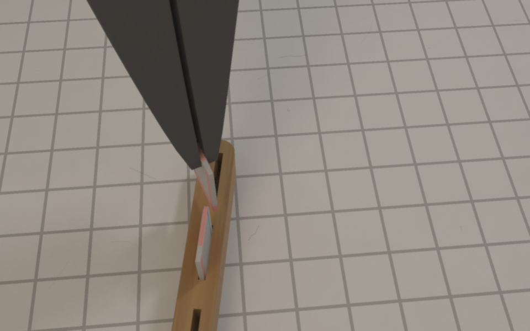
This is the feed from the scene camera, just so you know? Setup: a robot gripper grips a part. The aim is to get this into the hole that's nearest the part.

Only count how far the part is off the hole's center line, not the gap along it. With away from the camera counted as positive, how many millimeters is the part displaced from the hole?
-10.9 mm
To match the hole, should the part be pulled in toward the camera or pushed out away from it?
Pushed out
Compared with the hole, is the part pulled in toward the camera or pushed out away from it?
Pulled in
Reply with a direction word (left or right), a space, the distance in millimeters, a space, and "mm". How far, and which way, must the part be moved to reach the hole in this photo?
right 5.8 mm
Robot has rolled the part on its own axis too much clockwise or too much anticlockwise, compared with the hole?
anticlockwise
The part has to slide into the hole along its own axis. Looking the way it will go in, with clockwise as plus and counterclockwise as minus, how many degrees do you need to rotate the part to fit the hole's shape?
+29.9°
